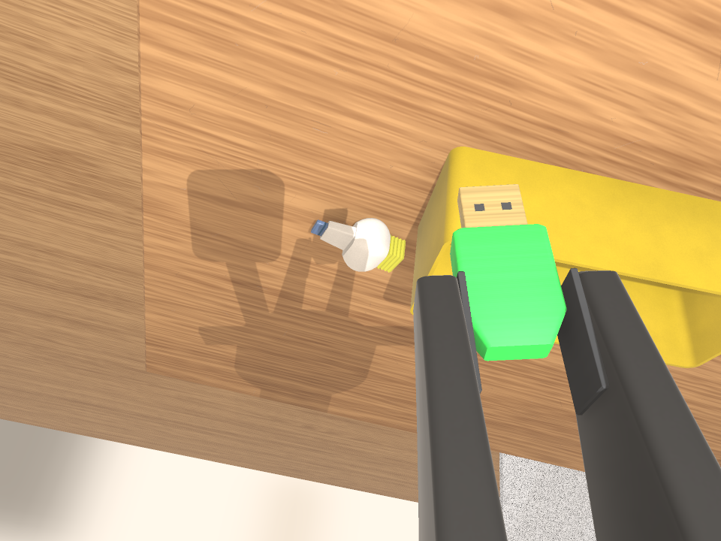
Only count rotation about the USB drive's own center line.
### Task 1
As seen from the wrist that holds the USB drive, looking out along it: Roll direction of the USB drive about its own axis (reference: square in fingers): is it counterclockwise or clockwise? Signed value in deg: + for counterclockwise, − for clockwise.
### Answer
+2
